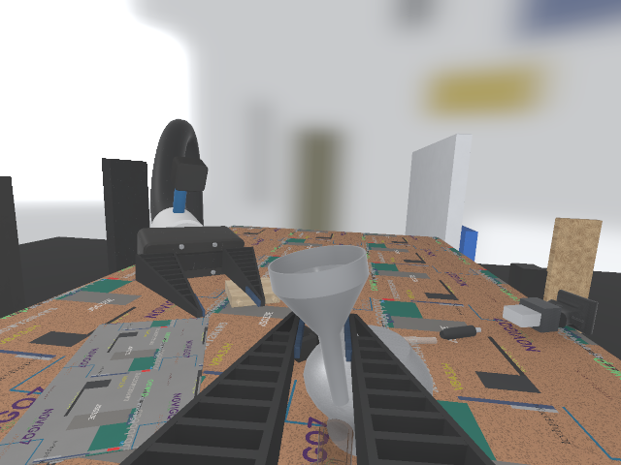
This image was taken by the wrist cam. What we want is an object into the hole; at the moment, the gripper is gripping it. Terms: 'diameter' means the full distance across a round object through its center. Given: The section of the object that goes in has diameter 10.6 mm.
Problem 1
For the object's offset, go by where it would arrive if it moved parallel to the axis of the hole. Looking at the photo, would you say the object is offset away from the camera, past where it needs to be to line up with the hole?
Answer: Yes
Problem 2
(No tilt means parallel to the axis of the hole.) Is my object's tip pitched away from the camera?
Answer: Yes.
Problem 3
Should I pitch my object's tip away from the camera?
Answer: No.
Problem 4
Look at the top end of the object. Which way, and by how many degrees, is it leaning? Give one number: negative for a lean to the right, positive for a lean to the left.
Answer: +11.6°
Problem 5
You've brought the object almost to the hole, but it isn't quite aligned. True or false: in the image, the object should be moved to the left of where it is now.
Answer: True
